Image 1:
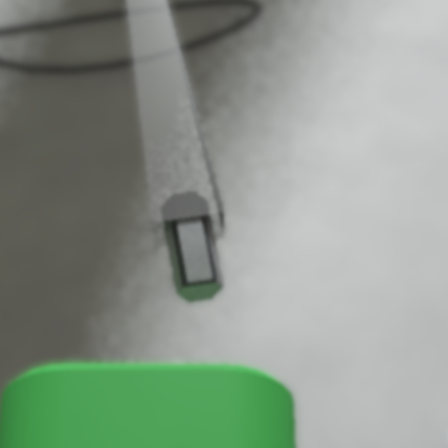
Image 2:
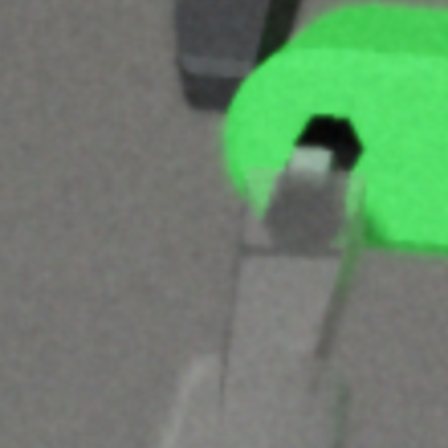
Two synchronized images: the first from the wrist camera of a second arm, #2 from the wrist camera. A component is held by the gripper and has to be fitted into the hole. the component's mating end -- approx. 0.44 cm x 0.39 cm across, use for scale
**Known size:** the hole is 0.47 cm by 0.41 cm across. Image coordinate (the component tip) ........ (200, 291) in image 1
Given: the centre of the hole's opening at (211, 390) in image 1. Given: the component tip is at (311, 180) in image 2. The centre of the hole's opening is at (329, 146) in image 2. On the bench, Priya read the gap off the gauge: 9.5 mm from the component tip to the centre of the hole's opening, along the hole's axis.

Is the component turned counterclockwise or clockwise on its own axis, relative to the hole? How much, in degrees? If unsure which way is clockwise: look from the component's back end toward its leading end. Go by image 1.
0°
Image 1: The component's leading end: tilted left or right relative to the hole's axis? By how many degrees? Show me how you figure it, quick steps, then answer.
Leading end at (200, 291)
30 mm back along its center line: (153, 40)
If it were straight, that would be at (203, 40)
The difference has a component of 50.3 px left
At about 9.73 px/mm, that's 50.3 / 9.73 = 5.2 mm
Its back end leans asin(5.2 / 30) = 10° that way, so its leading end points right
So: right, 10°
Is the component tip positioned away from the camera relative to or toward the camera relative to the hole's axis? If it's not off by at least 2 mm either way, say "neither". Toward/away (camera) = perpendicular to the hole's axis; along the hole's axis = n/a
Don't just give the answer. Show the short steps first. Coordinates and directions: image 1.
Image 1: leading end at (200, 291), hole at (211, 390)
Image 2: leading end at (311, 180), hole at (329, 146)
Let g be the gap along the axis, d the offset away from image 1's camera, and s the offset to the right in image 1
s ≈ -1.1 mm
In image 1 it looks 8.7 mm out along the axis: 0.9 g - 0.44 d = 8.7
In image 2 it looks 2.2 mm out along the axis: 0.32 g + 0.73 d + 0.61 s = 2.2
Solving: g = 9.5 mm, d = -0.3 mm
So: neither
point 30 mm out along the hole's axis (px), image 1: (213, 114)
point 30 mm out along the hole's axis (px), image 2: (199, 286)
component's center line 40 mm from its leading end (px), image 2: (260, 412)
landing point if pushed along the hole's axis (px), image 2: (346, 142)
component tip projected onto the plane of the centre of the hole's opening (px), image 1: (199, 388)
